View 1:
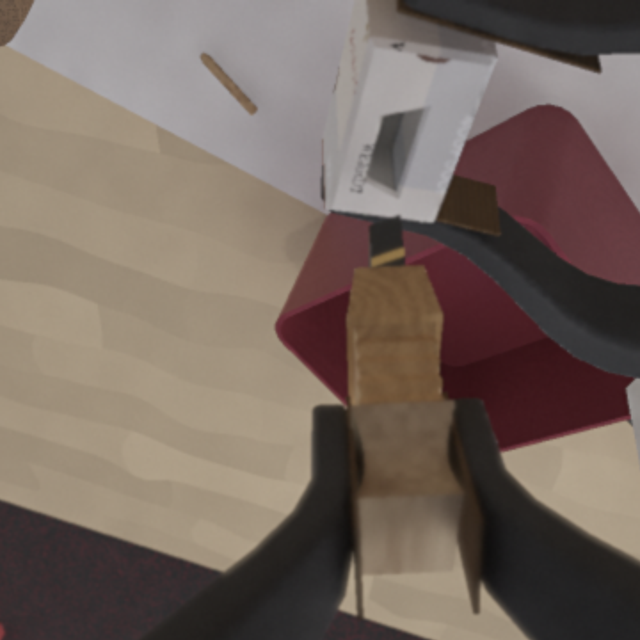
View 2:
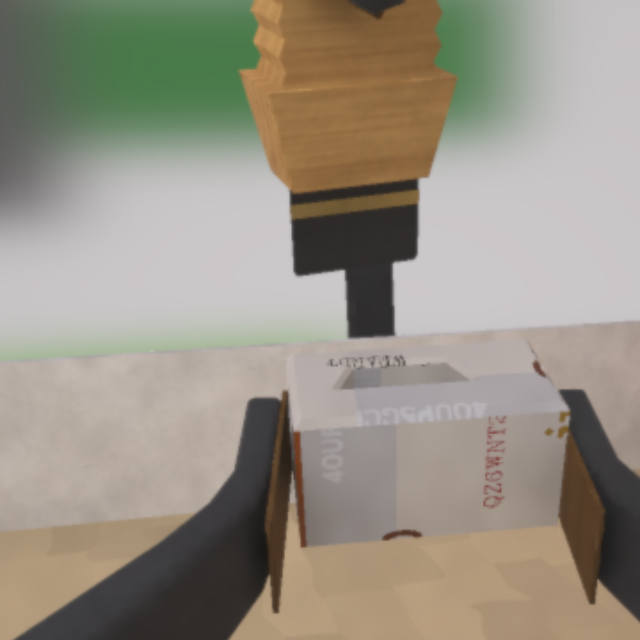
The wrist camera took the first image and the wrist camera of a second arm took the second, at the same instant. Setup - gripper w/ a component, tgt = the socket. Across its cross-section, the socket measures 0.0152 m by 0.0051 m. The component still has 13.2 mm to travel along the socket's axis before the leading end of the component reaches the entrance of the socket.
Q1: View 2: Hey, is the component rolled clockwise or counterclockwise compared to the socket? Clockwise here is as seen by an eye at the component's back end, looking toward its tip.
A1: Counterclockwise
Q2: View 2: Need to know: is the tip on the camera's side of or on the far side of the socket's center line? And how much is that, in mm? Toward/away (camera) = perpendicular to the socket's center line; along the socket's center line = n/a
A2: 0 mm
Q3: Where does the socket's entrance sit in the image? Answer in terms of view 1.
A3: (392, 152)
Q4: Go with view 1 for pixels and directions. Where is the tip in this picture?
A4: (383, 249)
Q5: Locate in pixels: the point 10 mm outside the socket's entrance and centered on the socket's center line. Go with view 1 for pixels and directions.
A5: (397, 203)
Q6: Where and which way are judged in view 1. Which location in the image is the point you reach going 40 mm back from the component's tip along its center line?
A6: (405, 513)
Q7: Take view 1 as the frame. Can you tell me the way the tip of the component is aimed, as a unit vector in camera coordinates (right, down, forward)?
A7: [-0.05, -0.84, 0.54]
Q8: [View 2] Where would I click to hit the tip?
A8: (350, 261)
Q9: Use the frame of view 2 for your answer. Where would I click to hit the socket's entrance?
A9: (402, 372)
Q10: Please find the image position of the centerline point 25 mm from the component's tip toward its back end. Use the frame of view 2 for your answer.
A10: (344, 5)
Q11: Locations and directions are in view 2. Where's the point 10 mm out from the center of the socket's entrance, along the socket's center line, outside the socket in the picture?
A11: (403, 289)
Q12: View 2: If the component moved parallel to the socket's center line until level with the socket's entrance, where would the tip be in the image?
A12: (353, 372)
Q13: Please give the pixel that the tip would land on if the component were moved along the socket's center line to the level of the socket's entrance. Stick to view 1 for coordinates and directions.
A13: (378, 181)
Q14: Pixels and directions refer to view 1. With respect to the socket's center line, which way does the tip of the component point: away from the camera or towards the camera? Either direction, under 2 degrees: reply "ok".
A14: ok
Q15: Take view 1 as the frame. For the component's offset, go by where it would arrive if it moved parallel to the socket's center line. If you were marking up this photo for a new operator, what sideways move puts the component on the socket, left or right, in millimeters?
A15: Right, 2 mm
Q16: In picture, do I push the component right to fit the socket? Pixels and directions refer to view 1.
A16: Yes
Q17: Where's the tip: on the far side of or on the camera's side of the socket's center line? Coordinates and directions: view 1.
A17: Far side
